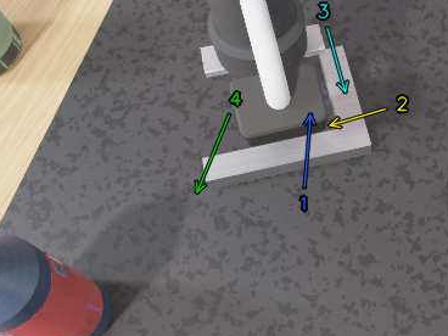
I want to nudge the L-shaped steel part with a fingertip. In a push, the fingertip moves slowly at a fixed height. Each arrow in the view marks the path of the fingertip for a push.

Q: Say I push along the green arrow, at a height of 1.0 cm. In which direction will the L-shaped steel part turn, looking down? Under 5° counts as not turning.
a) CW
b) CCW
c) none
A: b
